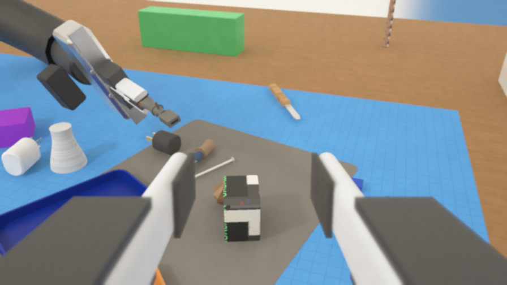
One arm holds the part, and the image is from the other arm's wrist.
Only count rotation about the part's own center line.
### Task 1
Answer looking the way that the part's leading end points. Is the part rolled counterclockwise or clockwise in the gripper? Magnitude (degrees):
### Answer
8 degrees counterclockwise
